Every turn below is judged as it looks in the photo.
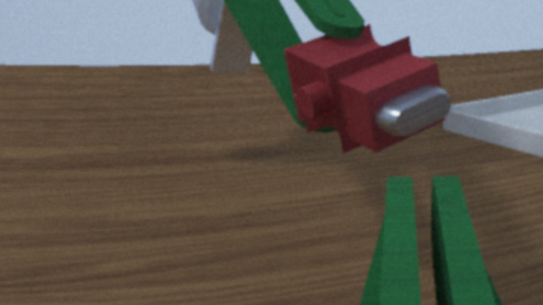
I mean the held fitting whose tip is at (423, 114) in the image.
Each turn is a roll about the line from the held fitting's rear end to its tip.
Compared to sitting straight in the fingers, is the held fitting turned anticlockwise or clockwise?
anticlockwise
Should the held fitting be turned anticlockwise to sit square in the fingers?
no
